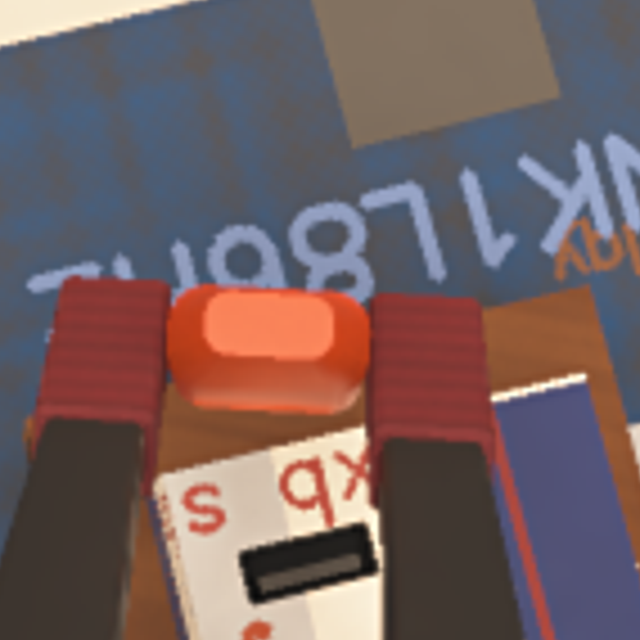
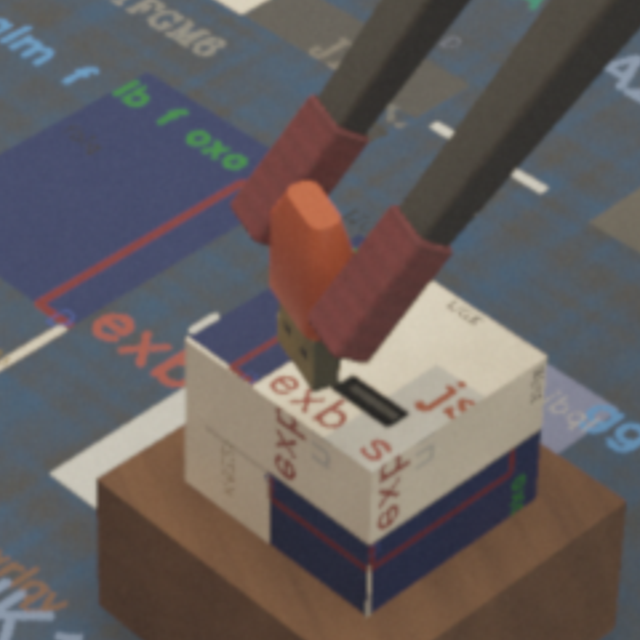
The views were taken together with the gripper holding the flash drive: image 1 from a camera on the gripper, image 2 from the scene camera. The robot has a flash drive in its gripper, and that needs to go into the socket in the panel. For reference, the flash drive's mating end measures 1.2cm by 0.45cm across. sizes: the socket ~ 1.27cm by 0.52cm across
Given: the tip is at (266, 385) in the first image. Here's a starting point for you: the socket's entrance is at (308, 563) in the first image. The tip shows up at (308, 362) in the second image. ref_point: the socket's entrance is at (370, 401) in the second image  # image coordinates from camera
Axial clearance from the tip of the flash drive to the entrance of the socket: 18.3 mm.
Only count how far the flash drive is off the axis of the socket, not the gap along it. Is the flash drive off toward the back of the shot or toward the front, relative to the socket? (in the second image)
Toward the front
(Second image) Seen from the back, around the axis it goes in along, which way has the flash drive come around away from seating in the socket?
Clockwise
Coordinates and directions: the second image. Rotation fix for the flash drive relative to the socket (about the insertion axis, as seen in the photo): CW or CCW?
CCW
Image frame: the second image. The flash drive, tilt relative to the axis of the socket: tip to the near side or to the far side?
far side
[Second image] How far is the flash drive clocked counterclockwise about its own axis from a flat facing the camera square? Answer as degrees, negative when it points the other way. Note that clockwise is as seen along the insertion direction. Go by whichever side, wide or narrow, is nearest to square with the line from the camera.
28
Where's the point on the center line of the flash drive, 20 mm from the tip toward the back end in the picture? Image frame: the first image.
(267, 349)
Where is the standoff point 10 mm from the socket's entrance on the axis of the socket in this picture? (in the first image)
(321, 560)
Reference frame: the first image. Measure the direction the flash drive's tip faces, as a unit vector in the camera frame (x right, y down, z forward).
[0.03, 0.28, 0.96]
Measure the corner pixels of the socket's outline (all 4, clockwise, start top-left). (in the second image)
(329, 388), (353, 373), (411, 413), (387, 429)
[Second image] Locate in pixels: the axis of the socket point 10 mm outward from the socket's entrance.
(372, 351)
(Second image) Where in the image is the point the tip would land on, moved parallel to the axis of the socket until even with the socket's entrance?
(306, 455)
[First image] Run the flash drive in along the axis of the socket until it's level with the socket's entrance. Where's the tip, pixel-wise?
(246, 403)
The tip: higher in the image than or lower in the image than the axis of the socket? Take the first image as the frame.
higher
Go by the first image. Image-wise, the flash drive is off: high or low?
High
